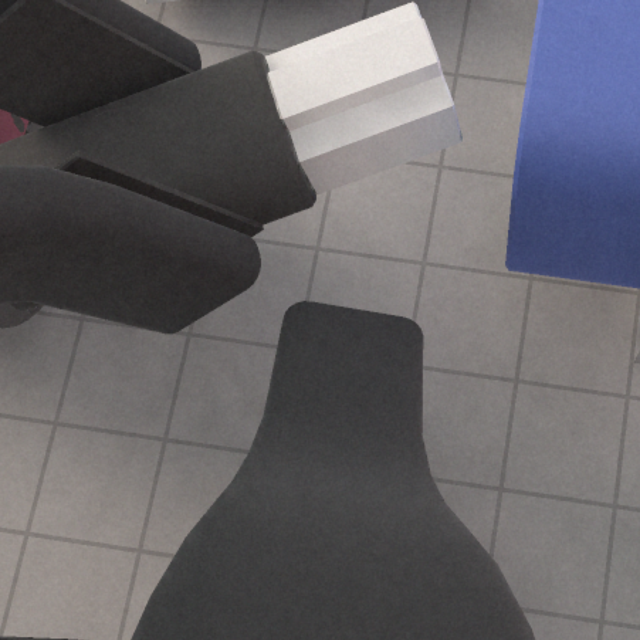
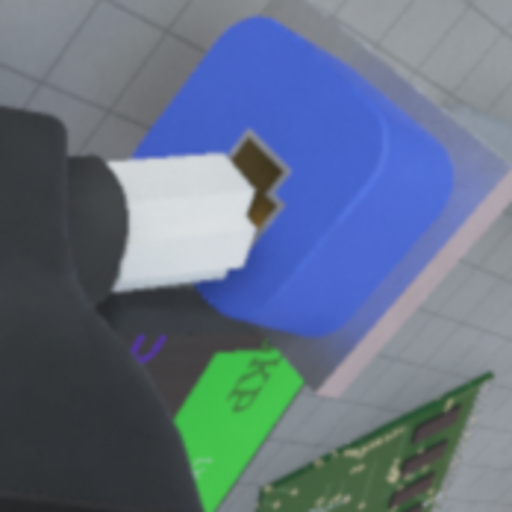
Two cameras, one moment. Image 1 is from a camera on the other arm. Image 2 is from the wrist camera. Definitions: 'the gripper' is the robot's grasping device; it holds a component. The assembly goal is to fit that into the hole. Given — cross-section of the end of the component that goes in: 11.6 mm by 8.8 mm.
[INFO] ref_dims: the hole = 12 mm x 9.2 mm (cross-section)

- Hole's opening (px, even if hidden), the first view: [524, 120]
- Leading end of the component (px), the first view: [440, 72]
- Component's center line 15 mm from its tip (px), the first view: [289, 127]
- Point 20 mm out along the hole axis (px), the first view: [325, 94]
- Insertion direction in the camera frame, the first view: [0.99, 0.14, -0.05]
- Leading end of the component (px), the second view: [225, 215]
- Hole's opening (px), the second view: [234, 194]
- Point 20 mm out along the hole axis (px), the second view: [124, 151]
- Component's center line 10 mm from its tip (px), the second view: [143, 224]
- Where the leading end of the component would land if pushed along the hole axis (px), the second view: [267, 231]
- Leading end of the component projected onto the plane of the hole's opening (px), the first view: [527, 83]

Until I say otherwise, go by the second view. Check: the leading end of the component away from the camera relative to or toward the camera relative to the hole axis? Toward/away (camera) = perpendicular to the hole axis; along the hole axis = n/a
Toward

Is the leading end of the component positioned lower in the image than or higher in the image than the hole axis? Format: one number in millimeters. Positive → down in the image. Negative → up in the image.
2.6

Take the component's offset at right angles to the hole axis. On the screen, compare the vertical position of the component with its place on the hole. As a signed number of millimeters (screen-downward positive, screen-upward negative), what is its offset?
+2.6 mm

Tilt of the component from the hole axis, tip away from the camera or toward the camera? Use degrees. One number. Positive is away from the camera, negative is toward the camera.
-17

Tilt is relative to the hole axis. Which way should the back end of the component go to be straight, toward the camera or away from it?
Toward the camera, by 17°.

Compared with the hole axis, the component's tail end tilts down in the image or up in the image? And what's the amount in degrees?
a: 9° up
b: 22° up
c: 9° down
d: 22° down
d
